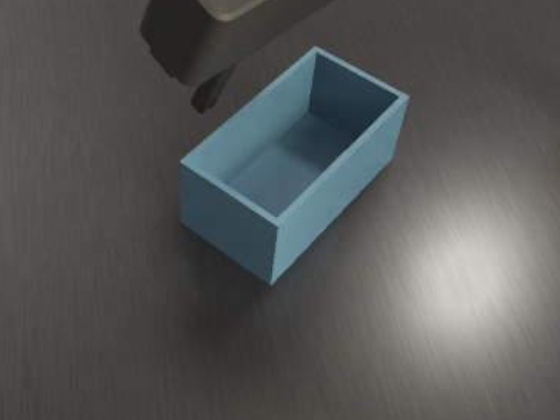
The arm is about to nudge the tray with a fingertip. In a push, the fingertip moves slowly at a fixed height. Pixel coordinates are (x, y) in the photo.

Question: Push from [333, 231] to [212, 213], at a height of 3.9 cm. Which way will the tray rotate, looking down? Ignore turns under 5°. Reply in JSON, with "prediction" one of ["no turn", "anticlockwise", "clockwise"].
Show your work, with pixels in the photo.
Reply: In the photo, it goes mostly left.
The center of mass is at [293, 165]. Projected to the push's height, it's at [295, 147].
The push's line passes below the center of mass.
Pushing left, below the center of mass, turns it clockwise.
Answer: {"prediction": "clockwise"}
